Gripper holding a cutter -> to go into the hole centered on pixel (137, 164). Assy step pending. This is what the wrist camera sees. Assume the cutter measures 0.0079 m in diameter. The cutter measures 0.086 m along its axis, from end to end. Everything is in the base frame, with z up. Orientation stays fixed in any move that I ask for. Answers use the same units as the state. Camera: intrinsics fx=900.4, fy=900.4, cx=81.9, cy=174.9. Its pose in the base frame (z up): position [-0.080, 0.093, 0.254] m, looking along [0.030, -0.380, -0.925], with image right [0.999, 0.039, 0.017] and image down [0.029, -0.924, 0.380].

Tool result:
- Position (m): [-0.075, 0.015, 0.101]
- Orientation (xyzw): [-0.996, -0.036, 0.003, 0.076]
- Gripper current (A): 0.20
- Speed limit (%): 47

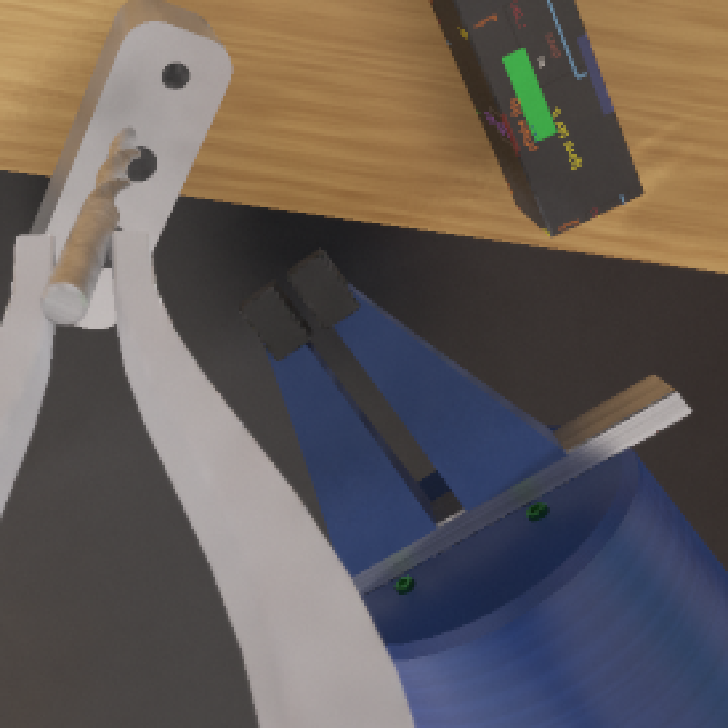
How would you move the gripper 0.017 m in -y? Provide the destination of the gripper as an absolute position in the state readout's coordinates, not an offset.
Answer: [-0.075, -0.002, 0.101]
